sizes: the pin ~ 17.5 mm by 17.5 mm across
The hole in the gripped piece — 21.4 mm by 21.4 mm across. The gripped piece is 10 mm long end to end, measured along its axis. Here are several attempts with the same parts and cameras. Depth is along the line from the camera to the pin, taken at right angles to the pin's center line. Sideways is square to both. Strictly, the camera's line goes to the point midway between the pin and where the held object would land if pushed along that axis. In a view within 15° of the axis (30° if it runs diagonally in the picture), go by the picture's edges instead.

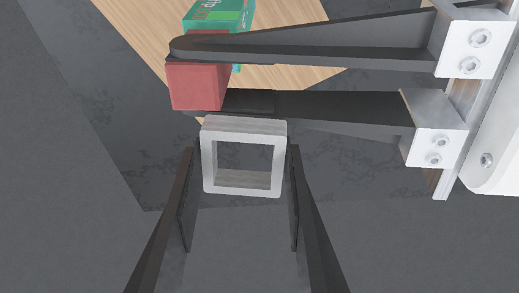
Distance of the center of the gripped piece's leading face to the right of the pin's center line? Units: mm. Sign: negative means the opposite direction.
24
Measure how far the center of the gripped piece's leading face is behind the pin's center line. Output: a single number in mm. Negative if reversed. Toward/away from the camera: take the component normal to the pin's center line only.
17
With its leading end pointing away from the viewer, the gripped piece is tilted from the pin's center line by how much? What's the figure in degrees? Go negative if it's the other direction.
0
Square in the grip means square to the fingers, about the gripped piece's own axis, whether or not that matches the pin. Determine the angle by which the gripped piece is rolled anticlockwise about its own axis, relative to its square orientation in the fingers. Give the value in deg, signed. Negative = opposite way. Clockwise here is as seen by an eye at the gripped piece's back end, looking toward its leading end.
-3
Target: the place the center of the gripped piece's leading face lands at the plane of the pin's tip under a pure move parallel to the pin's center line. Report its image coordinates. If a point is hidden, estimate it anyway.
(245, 146)
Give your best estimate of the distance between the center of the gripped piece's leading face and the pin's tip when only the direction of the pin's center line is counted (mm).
2 mm

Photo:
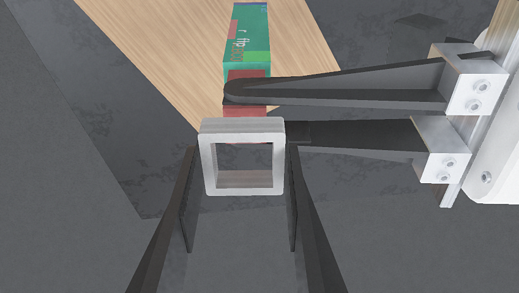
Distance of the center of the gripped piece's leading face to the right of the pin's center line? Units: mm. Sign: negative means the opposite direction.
0
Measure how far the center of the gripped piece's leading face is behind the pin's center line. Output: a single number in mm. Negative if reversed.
0
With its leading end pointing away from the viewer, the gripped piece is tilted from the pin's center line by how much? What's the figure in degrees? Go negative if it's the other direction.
0
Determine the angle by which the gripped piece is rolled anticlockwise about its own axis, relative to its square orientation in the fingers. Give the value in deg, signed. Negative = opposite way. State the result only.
0
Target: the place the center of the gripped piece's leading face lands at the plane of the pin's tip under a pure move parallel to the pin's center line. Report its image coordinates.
(245, 128)
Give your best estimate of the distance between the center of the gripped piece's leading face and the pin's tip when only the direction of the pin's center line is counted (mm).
14 mm

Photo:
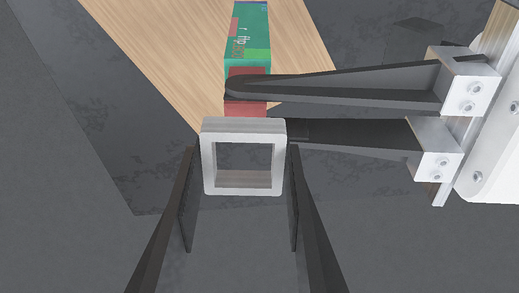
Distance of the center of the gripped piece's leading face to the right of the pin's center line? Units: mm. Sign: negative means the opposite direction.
0
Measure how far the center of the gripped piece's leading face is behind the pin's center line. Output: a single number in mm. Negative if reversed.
0
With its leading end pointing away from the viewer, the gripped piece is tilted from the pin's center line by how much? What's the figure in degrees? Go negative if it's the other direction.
0
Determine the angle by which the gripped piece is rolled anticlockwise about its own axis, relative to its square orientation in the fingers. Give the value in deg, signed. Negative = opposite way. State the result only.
-2
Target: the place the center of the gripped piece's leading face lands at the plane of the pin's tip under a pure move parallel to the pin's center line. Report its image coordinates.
(245, 123)
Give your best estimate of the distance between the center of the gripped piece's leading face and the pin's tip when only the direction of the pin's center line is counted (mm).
17 mm

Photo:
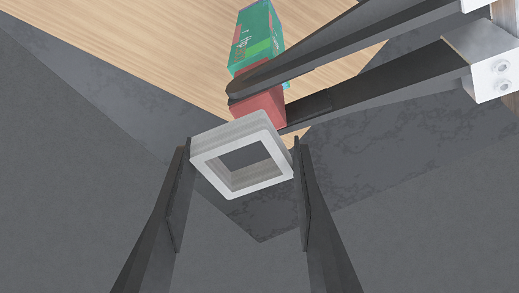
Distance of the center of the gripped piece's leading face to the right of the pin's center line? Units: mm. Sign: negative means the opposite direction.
-5
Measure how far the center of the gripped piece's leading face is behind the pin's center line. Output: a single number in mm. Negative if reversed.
5
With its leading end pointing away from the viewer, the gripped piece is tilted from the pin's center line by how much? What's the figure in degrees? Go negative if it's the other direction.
-11
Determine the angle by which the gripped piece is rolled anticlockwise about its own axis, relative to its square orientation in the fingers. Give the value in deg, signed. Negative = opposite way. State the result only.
23
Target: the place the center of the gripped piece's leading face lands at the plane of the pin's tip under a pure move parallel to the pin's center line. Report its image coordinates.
(244, 129)
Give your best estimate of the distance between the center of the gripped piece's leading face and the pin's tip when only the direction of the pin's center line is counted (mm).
13 mm

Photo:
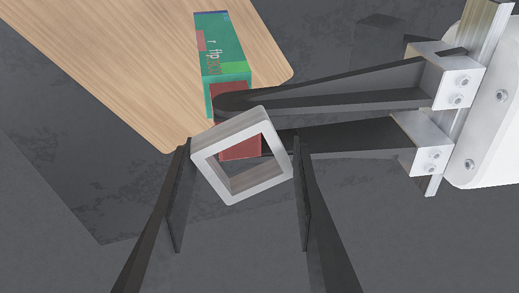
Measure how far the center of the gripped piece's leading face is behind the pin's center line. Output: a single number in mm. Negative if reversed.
-2
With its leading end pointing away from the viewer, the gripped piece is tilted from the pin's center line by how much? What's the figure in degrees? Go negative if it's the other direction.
0
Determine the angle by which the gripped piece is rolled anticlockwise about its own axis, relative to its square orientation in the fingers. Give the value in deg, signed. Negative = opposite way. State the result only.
23
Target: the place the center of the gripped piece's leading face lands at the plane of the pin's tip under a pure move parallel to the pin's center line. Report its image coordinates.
(239, 140)
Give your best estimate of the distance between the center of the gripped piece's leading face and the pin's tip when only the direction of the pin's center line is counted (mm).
6 mm

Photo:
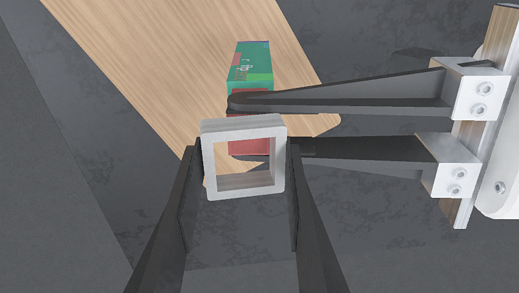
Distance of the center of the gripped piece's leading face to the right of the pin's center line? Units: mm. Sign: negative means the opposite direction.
-2
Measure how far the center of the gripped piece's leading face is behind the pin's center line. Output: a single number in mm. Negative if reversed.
0
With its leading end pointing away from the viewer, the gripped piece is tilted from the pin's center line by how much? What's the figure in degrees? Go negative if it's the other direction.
-4
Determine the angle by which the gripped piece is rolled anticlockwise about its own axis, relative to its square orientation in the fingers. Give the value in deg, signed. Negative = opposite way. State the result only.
0
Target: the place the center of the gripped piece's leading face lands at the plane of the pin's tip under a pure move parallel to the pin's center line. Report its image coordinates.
(243, 138)
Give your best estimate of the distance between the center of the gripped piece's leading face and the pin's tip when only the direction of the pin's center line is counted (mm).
10 mm

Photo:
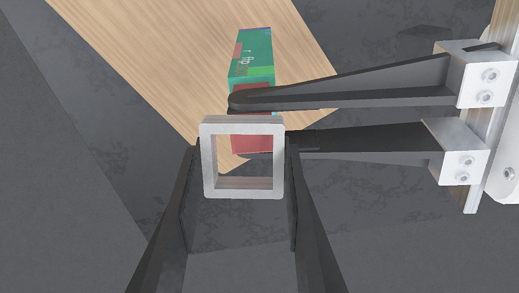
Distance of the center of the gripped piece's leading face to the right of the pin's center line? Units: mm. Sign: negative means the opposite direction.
-2
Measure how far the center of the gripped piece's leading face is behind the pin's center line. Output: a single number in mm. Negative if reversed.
1
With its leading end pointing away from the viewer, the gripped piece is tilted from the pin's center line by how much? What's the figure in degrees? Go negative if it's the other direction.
9
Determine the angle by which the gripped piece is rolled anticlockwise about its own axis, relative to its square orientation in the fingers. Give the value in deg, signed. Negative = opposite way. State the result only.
0
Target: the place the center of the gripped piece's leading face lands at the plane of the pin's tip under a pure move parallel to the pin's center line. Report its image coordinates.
(245, 137)
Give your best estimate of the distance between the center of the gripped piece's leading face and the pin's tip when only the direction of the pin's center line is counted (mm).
10 mm

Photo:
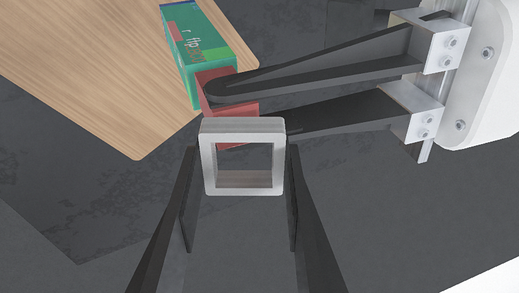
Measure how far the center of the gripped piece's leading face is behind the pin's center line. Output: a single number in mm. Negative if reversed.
6
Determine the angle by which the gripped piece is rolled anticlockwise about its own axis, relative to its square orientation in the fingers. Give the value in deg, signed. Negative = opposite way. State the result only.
-1
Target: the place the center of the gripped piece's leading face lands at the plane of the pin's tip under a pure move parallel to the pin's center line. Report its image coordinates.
(240, 141)
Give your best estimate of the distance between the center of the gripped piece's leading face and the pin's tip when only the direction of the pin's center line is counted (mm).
5 mm
